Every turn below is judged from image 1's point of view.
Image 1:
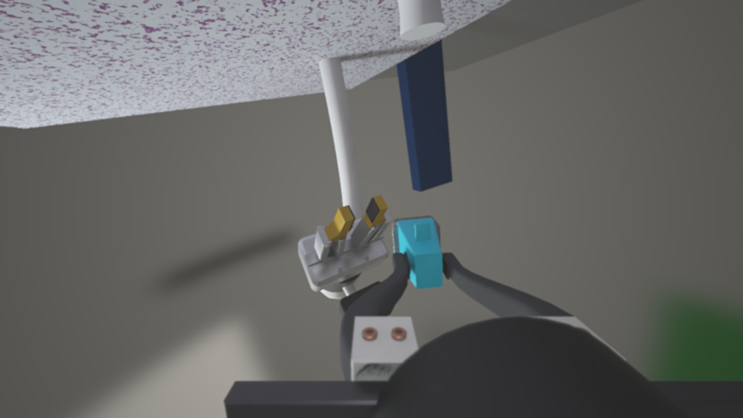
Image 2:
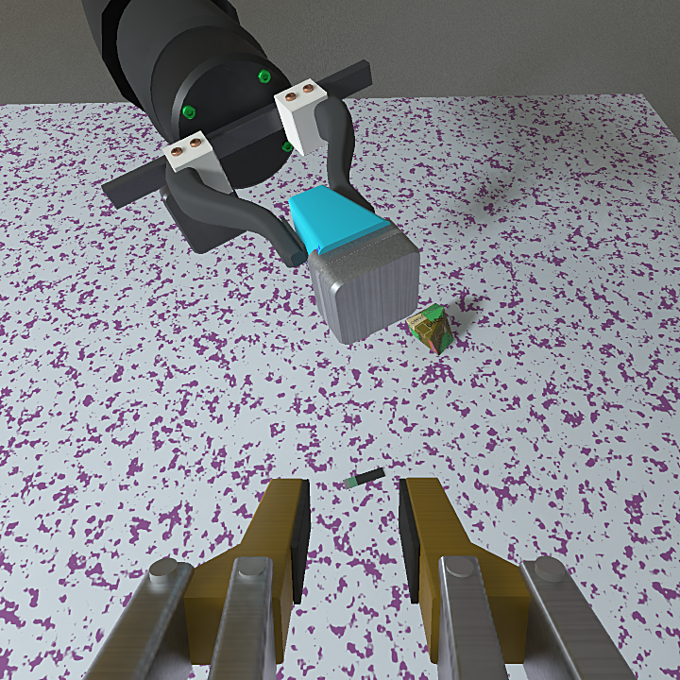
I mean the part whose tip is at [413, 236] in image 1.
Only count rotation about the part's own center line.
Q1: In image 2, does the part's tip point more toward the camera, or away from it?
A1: toward
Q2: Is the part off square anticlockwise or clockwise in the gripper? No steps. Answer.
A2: anticlockwise
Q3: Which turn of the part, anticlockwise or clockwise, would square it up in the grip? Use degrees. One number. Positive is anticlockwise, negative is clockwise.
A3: -6
